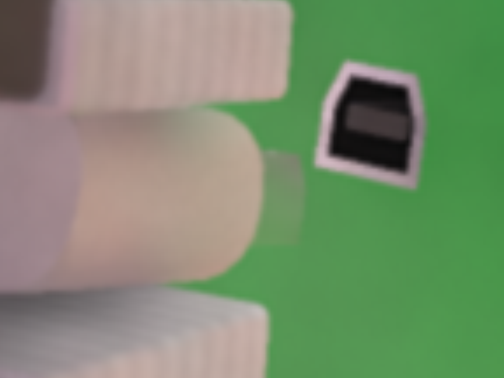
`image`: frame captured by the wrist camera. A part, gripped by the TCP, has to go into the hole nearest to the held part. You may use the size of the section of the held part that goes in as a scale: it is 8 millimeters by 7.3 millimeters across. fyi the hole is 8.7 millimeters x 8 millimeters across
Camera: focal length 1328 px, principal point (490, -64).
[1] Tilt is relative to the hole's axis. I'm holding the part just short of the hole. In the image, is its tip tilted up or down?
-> Down
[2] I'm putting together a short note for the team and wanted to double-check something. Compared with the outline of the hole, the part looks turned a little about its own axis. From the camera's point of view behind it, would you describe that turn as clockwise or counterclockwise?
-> Counterclockwise
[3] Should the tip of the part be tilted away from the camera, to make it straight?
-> No
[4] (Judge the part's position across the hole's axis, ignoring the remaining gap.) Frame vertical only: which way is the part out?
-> Toward the bottom
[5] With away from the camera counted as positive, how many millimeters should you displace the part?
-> -5.1 mm
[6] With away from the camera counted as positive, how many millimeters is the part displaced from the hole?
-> 5.1 mm
